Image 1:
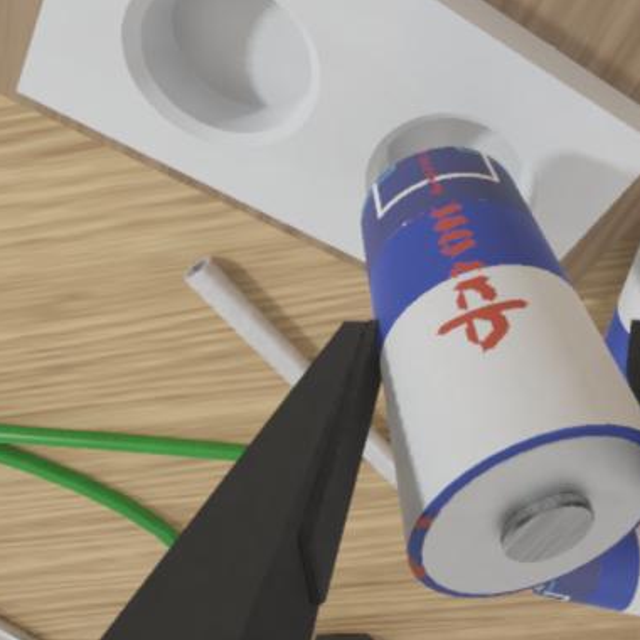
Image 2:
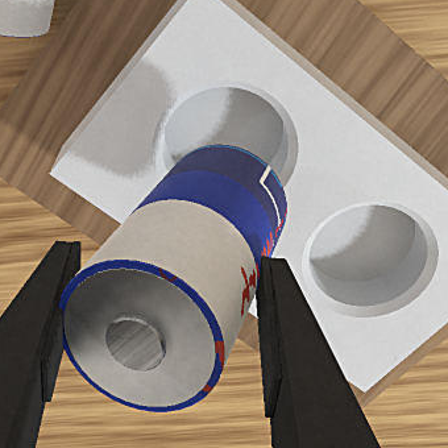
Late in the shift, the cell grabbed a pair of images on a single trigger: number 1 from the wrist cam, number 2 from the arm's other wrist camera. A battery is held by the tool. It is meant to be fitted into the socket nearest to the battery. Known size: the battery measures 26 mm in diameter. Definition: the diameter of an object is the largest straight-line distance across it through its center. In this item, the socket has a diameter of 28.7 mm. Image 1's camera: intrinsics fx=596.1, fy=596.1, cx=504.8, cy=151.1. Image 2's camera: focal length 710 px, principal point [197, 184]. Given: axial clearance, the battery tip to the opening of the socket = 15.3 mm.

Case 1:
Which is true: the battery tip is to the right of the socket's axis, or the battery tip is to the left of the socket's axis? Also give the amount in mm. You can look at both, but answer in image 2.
1 mm left
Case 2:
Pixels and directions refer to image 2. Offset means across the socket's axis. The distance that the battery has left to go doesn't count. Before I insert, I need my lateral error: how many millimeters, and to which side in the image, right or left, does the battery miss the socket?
1 mm, left
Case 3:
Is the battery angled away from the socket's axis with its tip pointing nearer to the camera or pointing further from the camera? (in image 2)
Further
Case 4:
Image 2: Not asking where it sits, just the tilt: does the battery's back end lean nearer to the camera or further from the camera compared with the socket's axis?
Nearer
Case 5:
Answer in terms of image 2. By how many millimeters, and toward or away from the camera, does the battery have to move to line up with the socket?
5 mm toward the camera.
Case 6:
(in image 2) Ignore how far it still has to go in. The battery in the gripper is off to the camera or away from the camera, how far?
Away from the camera, 5 mm.
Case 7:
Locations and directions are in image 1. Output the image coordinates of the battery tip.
[441, 215]
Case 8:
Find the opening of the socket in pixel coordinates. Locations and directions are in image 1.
[451, 190]
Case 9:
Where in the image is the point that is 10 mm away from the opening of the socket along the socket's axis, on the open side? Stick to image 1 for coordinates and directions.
[447, 221]
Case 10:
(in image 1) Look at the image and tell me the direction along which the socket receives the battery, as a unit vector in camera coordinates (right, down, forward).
[0.00, -0.49, 0.87]
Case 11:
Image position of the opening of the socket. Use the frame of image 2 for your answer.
[225, 151]
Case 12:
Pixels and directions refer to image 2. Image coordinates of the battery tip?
[225, 203]
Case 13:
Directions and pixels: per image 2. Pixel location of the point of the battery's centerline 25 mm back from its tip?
[189, 259]
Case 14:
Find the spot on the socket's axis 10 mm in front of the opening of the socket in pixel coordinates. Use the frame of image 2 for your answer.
[226, 169]
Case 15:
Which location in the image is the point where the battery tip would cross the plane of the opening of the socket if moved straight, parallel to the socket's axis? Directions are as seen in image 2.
[223, 172]
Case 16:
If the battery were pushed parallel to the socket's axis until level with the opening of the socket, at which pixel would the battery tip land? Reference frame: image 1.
[449, 166]
